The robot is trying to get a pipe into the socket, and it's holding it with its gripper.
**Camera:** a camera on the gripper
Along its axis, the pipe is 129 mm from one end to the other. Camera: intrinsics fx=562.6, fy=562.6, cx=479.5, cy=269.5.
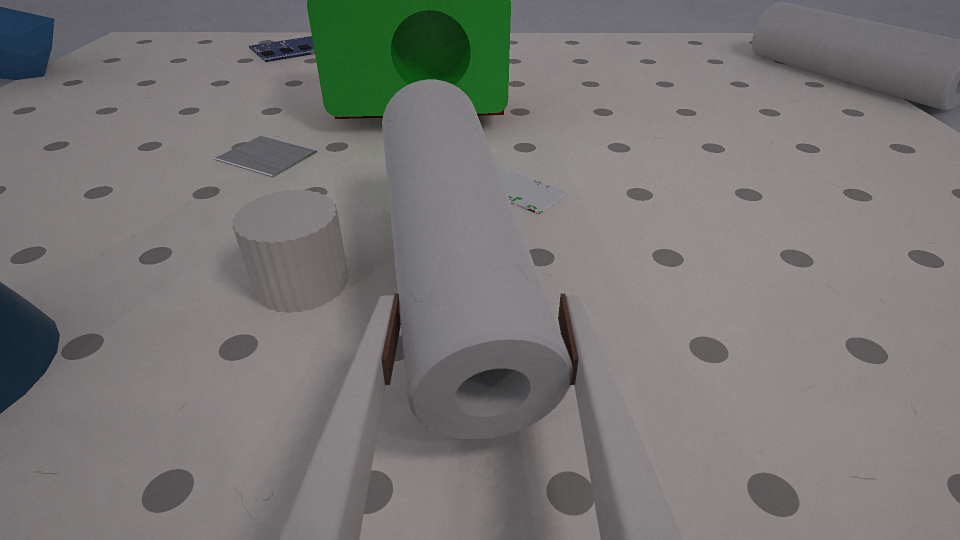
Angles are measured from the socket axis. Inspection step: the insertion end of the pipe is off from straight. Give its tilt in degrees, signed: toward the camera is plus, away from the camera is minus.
4°
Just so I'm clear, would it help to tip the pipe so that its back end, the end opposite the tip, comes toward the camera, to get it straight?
Yes
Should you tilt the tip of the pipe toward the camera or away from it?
away
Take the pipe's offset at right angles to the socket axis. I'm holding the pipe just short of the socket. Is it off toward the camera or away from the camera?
It's off away from the camera.
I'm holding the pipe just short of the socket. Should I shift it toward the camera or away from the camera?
I should shift it toward the camera.
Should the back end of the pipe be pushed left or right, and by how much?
Left, 7°
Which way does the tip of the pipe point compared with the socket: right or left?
Left
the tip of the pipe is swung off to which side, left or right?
left
